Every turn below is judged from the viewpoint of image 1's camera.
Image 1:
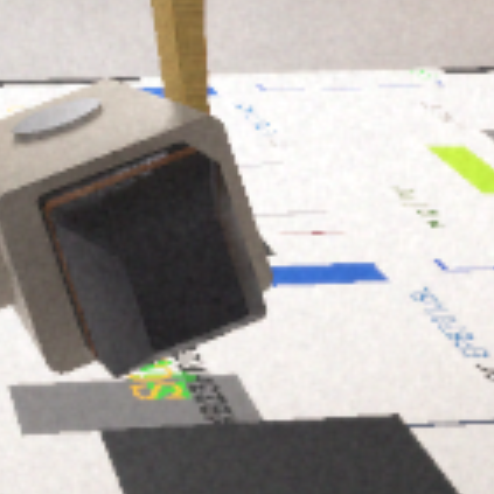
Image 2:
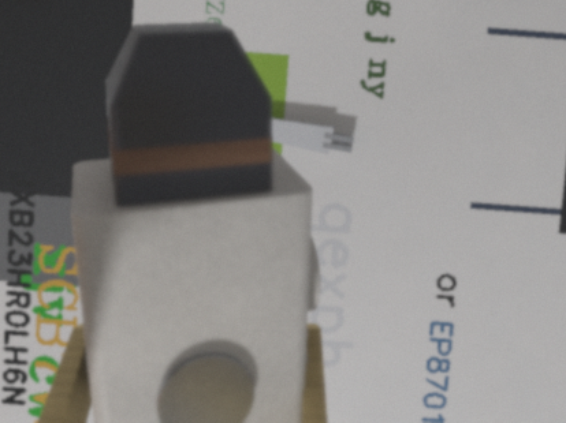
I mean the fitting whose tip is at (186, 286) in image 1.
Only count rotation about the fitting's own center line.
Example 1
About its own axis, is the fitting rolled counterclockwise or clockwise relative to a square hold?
Counterclockwise
